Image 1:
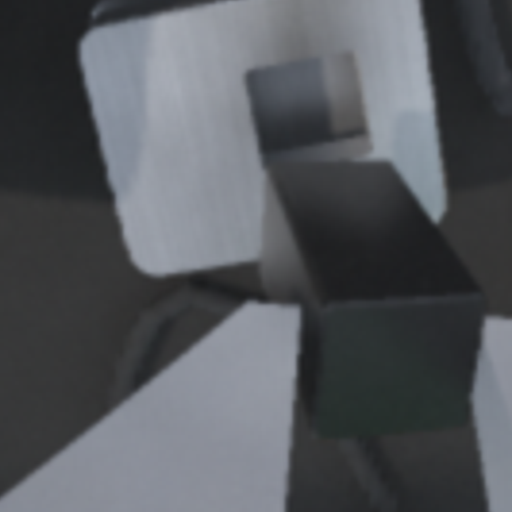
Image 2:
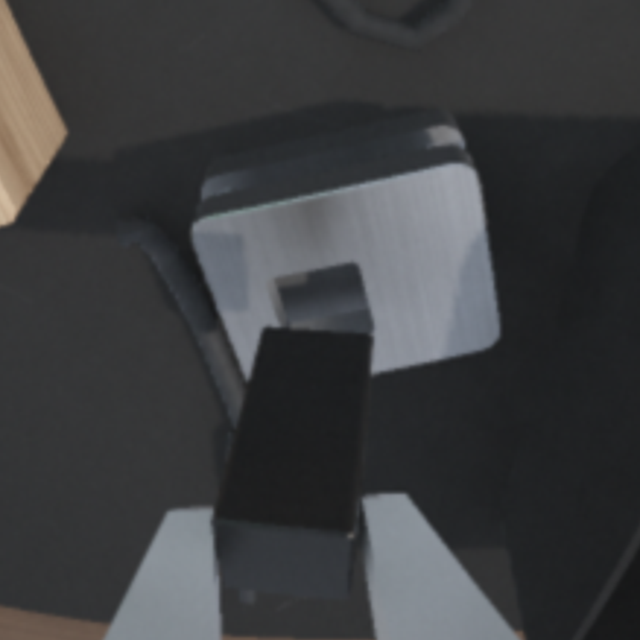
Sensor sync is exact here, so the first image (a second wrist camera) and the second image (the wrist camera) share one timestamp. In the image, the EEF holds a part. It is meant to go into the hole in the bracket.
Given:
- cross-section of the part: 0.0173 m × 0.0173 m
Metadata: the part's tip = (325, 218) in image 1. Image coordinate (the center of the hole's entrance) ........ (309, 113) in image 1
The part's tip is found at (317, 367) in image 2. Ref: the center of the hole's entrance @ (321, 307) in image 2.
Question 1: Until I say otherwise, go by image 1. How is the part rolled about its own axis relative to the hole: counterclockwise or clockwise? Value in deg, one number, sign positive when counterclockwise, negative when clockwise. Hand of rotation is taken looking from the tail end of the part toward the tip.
-13

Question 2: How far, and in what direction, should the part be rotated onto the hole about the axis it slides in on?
13 degrees counterclockwise

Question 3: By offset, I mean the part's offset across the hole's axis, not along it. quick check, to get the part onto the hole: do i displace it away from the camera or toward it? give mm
toward the camera, 6.0 mm

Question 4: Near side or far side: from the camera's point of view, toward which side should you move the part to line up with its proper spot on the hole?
Near side

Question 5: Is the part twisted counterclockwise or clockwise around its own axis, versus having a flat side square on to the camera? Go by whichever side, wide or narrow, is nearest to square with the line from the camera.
clockwise

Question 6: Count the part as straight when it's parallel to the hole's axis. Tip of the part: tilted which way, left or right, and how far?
7° to the left

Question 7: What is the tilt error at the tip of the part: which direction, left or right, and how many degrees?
Left, 7°

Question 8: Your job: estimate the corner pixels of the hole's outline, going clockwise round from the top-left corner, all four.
(242, 70), (357, 49), (374, 154), (263, 174)

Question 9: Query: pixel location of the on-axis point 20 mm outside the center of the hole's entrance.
(320, 168)

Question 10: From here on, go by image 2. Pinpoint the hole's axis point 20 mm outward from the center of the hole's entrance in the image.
(322, 379)

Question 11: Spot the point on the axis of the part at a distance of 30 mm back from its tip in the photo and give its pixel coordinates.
(291, 520)

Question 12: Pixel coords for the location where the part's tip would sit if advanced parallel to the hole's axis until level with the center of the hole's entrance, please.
(316, 281)

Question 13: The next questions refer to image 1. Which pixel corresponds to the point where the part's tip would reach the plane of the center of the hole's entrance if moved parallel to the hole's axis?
(312, 149)
